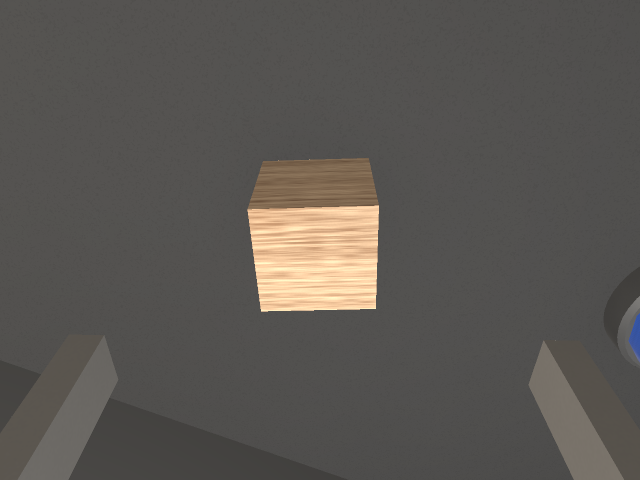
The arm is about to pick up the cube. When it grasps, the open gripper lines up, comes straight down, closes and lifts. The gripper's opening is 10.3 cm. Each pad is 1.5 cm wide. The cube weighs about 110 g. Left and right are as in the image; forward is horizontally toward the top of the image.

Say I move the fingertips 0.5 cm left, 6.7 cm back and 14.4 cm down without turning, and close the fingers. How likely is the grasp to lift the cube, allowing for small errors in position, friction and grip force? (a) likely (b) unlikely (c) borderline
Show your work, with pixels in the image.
Open fingertips: [227, 261] and [403, 263]
Their height above the table: 1.3 cm
Way in: clear.
The fingers overlap it by 4.5 cm from their tips.
Width at the pads: 5.7 cm
Once gripped, the pads press on it head-on.
Weight: about 110 g
Center of mass: [316, 231], 2.8 cm horizontally from the middle of where it's gripped
The pads can hold that.
Answer: a
